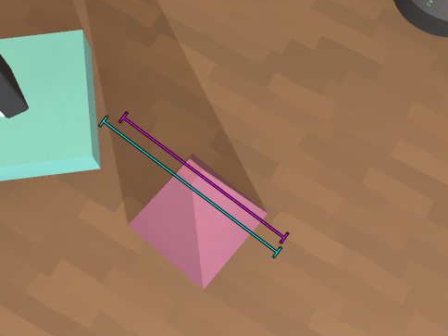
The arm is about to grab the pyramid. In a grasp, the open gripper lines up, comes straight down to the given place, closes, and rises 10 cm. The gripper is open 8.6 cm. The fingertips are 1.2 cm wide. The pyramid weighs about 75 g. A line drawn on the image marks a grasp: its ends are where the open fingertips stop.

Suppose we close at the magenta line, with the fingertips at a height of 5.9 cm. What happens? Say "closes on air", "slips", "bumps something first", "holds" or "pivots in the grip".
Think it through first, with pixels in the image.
Open fingertips: [123, 117] and [284, 237]
Way in: clear.
The fingers overlap it by 2.3 cm from their tips.
Width at the pads: 1.8 cm
Once gripped, the pads press on it about 15° from head-on.
Weight: about 75 g
Center of mass: [196, 208], 0.5 cm horizontally from the middle of where it's gripped
The pads can hold that.
Answer: holds
